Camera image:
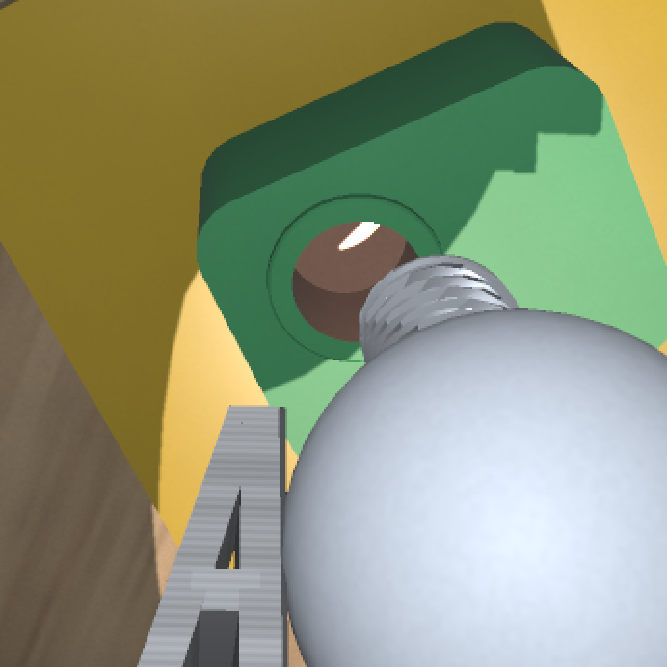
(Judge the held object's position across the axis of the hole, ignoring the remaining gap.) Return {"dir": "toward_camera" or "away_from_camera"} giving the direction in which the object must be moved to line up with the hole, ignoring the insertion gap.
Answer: {"dir": "away_from_camera"}
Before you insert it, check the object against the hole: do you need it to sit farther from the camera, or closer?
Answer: Farther
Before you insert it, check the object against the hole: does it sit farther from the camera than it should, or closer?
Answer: Closer
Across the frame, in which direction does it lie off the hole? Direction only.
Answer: right
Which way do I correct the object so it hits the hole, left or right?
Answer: left
